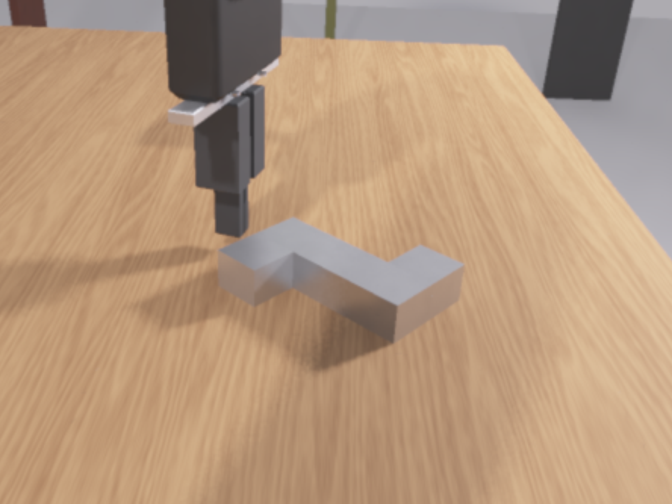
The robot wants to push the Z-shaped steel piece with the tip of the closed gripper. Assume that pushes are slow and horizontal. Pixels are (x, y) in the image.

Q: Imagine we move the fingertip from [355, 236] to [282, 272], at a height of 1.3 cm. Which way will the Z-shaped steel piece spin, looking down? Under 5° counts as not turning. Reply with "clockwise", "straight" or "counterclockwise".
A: counterclockwise
